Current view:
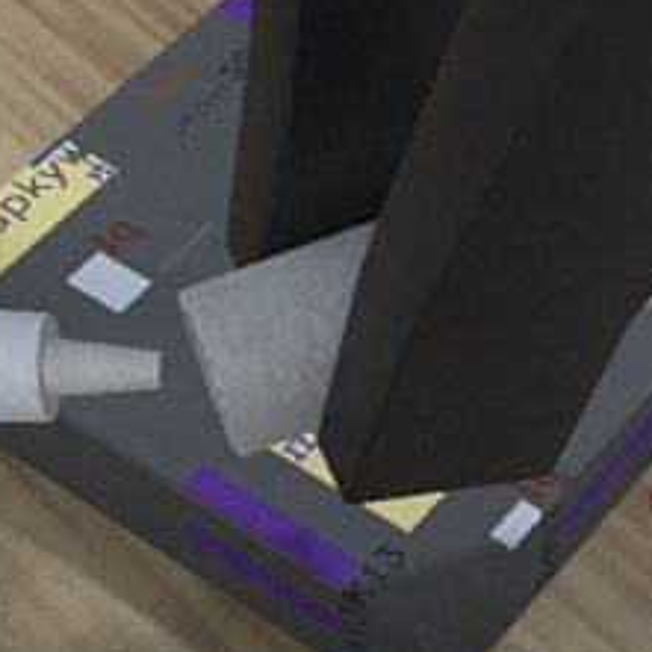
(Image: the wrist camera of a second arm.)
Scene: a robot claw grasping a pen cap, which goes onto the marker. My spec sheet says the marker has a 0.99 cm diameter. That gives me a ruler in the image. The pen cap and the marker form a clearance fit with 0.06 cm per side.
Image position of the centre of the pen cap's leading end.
[208, 375]
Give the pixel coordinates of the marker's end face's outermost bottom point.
[162, 388]
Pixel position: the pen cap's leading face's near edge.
[211, 369]
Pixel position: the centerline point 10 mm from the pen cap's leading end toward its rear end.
[320, 334]
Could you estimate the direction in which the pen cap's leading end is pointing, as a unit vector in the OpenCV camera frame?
[-0.93, 0.36, -0.08]
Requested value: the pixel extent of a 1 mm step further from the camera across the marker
2.1
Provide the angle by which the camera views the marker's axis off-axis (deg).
80°
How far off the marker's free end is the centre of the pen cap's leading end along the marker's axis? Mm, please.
3.9 mm
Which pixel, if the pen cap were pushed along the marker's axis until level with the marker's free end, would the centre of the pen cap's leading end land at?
[161, 374]
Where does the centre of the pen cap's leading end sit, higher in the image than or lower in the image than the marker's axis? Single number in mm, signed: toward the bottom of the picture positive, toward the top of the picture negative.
0.4
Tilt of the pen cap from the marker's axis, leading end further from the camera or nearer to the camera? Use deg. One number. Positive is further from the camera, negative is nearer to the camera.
-12
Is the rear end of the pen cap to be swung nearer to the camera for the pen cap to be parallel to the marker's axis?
yes
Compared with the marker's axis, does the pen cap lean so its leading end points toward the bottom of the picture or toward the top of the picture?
down
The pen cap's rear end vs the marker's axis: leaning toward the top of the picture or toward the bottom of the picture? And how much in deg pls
up, 21°
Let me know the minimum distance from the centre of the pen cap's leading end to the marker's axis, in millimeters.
0.4 mm
